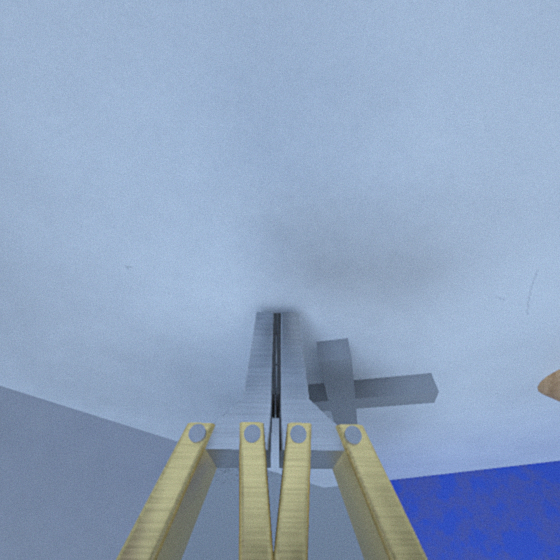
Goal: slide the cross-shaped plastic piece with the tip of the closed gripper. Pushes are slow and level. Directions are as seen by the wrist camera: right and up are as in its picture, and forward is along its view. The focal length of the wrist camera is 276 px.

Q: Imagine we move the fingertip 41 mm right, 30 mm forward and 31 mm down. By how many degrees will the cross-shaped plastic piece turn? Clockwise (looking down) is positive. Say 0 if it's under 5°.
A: 28

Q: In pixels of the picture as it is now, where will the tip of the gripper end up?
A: (355, 376)

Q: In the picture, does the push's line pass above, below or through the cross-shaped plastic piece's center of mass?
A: Above it
